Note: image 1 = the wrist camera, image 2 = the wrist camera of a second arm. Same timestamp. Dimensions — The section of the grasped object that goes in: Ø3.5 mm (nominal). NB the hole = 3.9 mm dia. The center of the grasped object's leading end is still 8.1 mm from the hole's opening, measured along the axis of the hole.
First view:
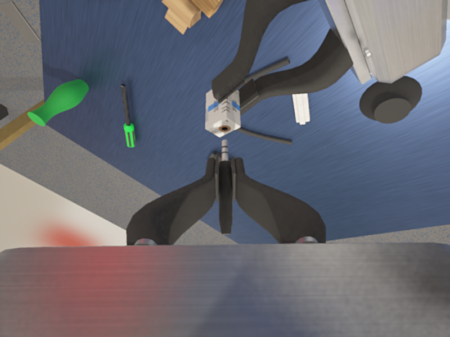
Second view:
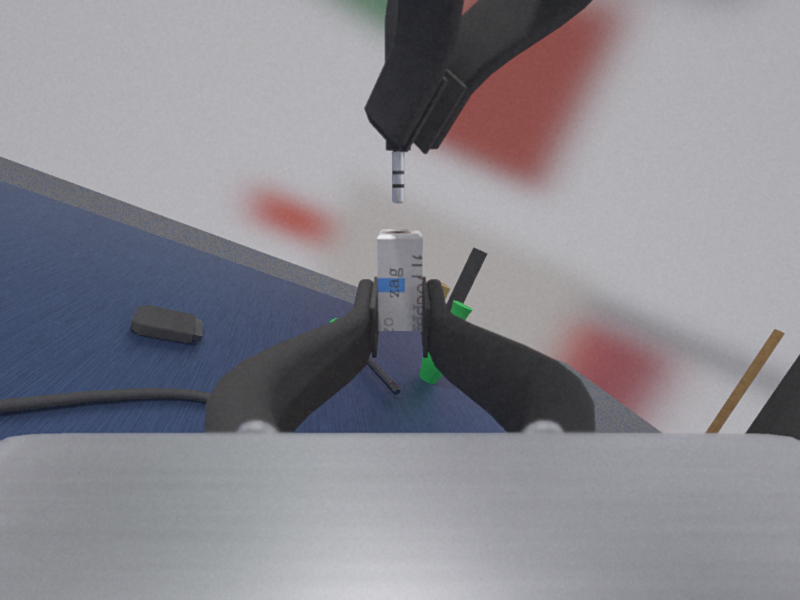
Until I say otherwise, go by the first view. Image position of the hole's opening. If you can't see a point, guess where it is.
(224, 128)
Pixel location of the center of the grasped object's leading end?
(224, 140)
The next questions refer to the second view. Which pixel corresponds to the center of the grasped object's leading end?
(398, 203)
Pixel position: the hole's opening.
(398, 232)
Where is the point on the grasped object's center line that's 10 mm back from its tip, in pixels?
(398, 165)
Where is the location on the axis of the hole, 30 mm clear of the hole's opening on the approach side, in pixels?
(398, 118)
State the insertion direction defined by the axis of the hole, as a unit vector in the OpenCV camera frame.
[0.00, 0.96, 0.28]
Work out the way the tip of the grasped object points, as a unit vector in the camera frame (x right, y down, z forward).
[0.00, 0.96, 0.28]
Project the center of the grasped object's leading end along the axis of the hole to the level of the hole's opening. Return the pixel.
(398, 232)
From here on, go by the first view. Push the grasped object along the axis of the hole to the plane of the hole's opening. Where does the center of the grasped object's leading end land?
(224, 128)
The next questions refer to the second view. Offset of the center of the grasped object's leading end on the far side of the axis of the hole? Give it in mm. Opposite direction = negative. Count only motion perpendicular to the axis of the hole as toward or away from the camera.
0
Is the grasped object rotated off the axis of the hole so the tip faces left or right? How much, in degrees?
0°
